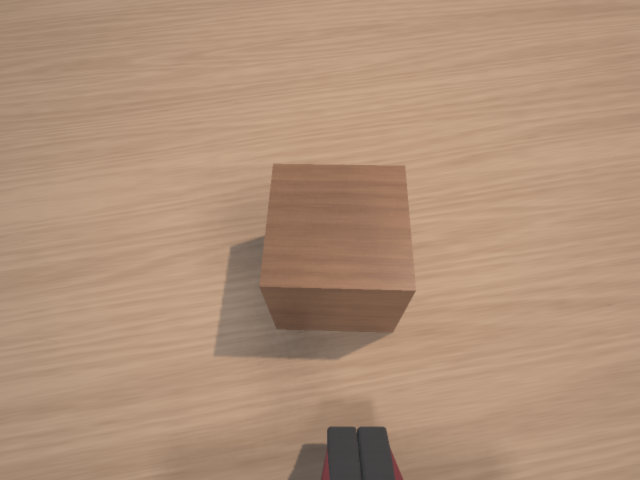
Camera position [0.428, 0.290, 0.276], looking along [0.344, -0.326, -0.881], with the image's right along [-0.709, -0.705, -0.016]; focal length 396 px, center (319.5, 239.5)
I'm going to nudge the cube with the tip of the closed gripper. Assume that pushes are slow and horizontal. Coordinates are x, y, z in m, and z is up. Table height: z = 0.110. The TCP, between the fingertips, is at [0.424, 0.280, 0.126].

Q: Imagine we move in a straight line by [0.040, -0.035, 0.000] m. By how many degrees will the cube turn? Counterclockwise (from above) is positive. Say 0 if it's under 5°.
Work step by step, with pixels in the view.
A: The push goes from [356, 439] to [340, 291].
In the view, it goes mostly up.
The center of mass is at [336, 253]. Projected to the push's height, it's at [336, 262].
The push's line passes through the center of mass.
Pushing up, through the center of mass, slides it with almost no turn.
Answer: 0
